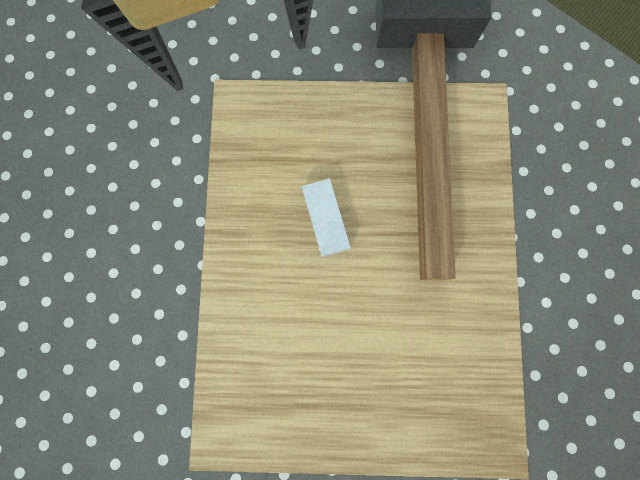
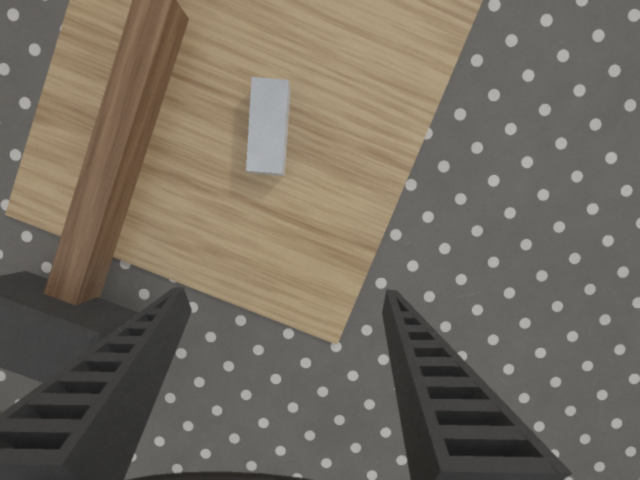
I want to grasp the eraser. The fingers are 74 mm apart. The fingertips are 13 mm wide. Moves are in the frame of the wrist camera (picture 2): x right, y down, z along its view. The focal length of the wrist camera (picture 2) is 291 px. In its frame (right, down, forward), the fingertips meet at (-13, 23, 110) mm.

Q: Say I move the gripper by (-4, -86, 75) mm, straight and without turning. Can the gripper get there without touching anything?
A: Yes

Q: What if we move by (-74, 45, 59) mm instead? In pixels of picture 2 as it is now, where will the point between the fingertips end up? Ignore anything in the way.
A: (170, 357)

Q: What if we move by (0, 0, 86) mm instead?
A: (300, 273)
